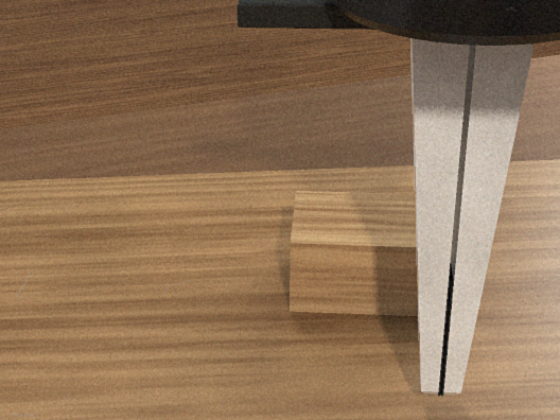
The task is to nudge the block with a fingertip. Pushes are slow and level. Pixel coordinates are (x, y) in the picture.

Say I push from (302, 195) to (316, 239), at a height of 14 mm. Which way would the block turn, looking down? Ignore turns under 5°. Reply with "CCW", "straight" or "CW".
CCW
